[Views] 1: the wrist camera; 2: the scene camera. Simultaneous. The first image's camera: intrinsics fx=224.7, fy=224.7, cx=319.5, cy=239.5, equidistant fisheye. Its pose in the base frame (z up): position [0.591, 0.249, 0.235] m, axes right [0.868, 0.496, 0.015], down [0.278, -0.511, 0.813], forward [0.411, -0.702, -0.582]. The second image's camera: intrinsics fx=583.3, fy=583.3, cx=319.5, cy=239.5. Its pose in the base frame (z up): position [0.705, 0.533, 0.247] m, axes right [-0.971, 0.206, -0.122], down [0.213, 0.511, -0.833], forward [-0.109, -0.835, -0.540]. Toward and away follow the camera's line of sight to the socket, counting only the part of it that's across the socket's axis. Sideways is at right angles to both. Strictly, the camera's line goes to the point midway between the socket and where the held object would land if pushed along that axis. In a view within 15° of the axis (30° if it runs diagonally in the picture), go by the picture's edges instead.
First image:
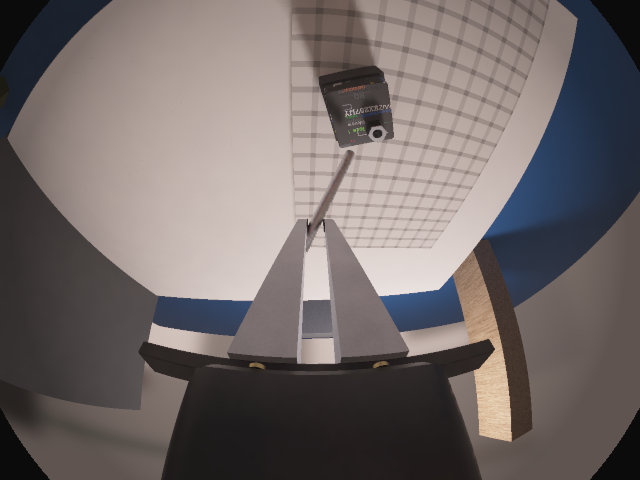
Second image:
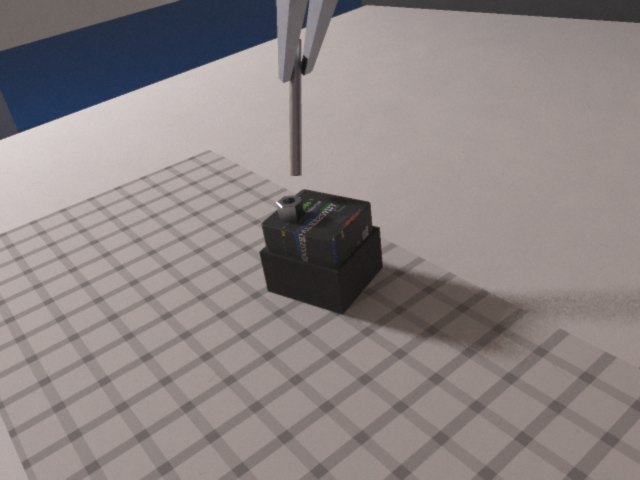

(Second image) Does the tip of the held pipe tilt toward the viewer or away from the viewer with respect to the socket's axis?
toward

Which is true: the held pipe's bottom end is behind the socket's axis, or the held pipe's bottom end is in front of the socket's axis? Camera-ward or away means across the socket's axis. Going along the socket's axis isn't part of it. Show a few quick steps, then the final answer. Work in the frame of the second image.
The second image: tip at (295, 175), socket at (289, 200)
The first image: tip at (350, 153), socket at (377, 133)
Let g be the gap along the axis, d the offset away from the second image's camera, and s the offset to the right in the second image
s ≈ 7.2 mm
In the second image it looks 16.4 mm out along the axis: 0.88 g + 0.48 d - 0.01 s = 16.4
In the first image it looks -28.2 mm across the axis (right is positive): -0.91 d - 0.41 s = -28.2
Solving: g = 3.6 mm, d = 27.7 mm
Answer: behind

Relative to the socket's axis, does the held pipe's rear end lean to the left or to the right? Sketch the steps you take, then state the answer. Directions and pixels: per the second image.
Tip at (295, 175)
50 mm back along its center line: (295, 102)
If it were straight, that would be at (284, 105)
The difference has a component of 12.1 px to the right
At about 1.51 px/mm, that's 12.1 / 1.51 = 8.0 mm
Its rear end leans asin(8.0 / 50) = 9° that way, so its tip points to the left
Answer: right
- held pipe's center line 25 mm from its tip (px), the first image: (339, 175)
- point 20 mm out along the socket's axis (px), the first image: (383, 145)
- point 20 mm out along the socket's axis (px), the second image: (284, 173)
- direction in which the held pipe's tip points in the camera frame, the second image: [0.00, 1.00, 0.00]
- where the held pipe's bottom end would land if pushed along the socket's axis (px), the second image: (296, 180)
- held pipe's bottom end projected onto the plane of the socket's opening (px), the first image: (350, 150)
